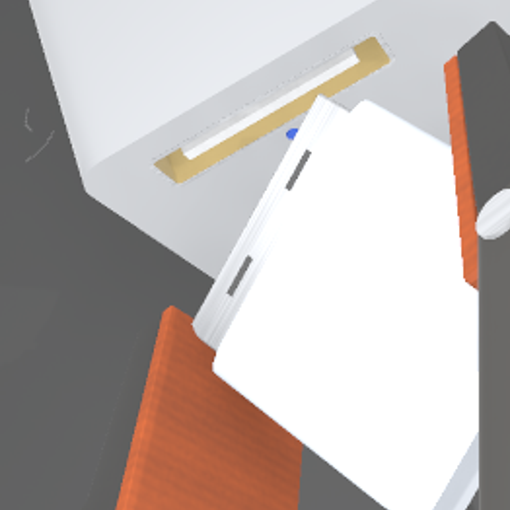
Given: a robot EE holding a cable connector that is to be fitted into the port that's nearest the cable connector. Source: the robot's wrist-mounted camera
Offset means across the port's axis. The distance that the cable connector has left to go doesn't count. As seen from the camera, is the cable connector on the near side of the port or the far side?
near
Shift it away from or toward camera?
Away
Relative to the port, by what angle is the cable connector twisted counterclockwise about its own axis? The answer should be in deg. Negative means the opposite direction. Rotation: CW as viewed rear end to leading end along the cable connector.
13
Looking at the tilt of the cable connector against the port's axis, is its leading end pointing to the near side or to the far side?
far side
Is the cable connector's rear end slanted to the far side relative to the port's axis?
no
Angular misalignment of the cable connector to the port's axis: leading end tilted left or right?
left
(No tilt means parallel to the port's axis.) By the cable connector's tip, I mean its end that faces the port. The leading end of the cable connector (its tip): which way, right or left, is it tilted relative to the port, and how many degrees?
Left, 28°
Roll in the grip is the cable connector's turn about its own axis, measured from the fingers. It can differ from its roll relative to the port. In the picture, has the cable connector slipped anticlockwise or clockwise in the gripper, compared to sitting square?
clockwise
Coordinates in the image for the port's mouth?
[273, 112]
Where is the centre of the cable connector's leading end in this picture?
[266, 216]
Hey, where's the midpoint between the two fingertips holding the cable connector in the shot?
[367, 244]
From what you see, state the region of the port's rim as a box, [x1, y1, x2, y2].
[152, 34, 391, 184]
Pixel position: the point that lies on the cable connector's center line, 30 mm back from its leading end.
[440, 333]
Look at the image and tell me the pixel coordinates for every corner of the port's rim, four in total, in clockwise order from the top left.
[152, 163], [373, 34], [391, 61], [178, 184]
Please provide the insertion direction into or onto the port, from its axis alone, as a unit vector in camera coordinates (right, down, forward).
[-0.40, -0.79, 0.46]
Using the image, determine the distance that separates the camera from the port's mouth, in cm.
15.0 cm
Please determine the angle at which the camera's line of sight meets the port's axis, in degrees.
52 degrees
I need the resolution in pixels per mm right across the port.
7.2
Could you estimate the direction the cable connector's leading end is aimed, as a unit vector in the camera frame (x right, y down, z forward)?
[-0.77, -0.47, 0.44]
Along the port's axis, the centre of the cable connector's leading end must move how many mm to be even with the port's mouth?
16.7 mm
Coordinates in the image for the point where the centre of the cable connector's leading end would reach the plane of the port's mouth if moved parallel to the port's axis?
[229, 122]
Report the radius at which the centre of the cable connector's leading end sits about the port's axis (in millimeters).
6.3 mm
